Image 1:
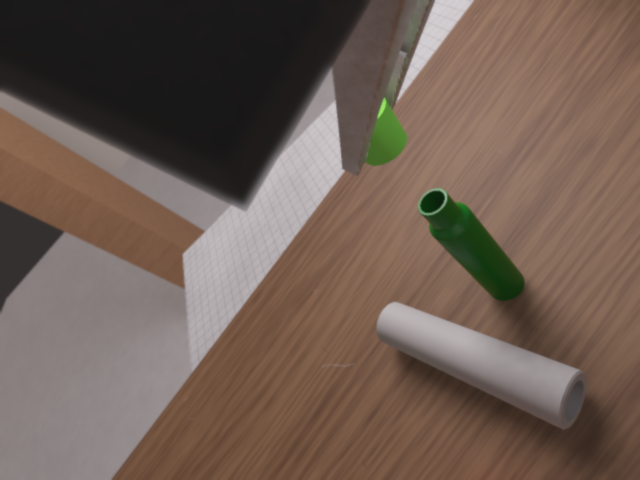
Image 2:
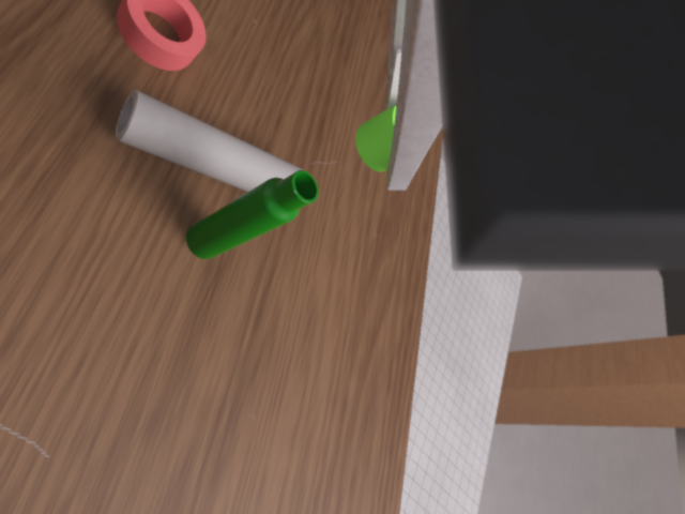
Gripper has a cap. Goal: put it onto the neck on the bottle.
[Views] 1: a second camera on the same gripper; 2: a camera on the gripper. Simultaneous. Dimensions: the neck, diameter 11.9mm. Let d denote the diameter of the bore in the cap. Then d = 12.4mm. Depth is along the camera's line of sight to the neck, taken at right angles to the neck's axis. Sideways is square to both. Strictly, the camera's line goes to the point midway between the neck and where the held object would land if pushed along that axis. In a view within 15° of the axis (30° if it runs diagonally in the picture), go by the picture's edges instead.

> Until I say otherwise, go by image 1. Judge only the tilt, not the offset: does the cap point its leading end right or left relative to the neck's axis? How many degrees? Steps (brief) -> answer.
Leading end at (385, 147)
10 mm back along its center line: (370, 125)
If it were straight, that would be at (367, 127)
The difference has a component of 3.7 px right
At about 3.48 px/mm, that's 3.7 / 3.48 = 1.1 mm
Its rear end leans asin(1.1 / 10) = 6° that way, so its leading end points left
=> 6 degrees left
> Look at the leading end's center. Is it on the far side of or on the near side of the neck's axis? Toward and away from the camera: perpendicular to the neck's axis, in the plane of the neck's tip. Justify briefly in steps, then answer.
Image 1: leading end at (385, 147), neck at (432, 201)
Image 2: leading end at (374, 147), neck at (305, 186)
Let g be the gap along the axis, d the offset away from image 1's camera, and s the offset to the right in image 1
s ≈ 0.2 mm
In image 1 it looks 22.3 mm out along the axis: 0.7 g + 0.71 d = 22.3
In image 2 it looks -0.6 mm across the axis (down is positive): 0.96 d + 0.28 s = -0.6
Solving: g = 32.6 mm, d = -0.7 mm
=> near side
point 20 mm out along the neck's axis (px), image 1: (404, 169)
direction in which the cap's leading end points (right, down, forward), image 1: [0.55, 0.53, 0.65]
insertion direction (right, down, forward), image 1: [0.63, 0.47, 0.61]
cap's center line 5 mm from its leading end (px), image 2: (386, 141)
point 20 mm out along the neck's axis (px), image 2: (346, 164)
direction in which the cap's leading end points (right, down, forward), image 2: [-0.64, 0.17, 0.75]
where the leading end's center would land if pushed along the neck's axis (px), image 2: (304, 185)
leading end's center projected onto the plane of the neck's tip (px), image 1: (433, 202)
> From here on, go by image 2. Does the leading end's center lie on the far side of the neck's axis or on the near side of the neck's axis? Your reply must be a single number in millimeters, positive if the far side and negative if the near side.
-0.4
